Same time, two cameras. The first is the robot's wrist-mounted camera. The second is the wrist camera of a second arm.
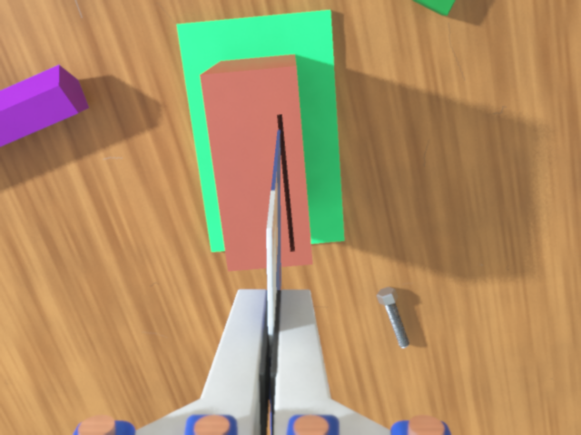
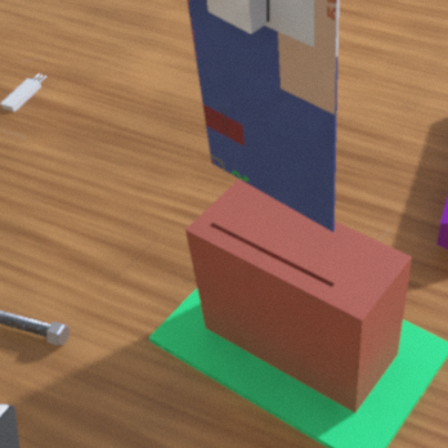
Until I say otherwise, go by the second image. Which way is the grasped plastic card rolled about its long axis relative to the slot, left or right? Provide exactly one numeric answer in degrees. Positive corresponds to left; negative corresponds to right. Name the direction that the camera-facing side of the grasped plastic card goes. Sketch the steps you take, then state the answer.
Across its tip, its midline runs from [215, 164] to [330, 230]
Matched to the slot, that would run from [211, 168] to [334, 225]
So it's rolled about 5° left
Answer: 5

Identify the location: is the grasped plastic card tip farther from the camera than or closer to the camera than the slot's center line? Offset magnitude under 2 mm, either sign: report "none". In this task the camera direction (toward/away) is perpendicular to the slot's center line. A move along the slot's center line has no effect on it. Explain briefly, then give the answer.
The second image: tip at [270, 196], slot at [269, 253]
The first image: tip at [279, 209], slot at [286, 186]
Let g be the gap along the axis, d the offset away from the second image's camera, and s the offset to the right in the second image
s ≈ 1.7 mm
In the second image it looks 19.3 mm out along the axis: 0.67 g + 0.74 d = 19.3
In the first image it looks -2.2 mm across the axis (right is positive): -0.7 d - 0.71 s = -2.2
Solving: g = 27.2 mm, d = 1.4 mm
Answer: none

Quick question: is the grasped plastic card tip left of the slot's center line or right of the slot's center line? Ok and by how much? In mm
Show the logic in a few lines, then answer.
Tip at [270, 196], slot at [269, 253]
Gap along the axis ≈ 27.2 mm
Pushed straight in, it lands at [274, 250]
Its miss has a component of 4.6 px right
Scale that way ≈ 2.73 px/mm
Offset = 4.6 / 2.73 = 1.7 mm
Answer: 1.7 mm right
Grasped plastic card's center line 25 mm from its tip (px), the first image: [277, 237]
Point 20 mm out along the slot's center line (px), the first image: [286, 203]
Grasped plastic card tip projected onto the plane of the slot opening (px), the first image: [280, 185]

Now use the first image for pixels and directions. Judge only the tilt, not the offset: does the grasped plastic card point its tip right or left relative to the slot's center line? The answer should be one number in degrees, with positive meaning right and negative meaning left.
0
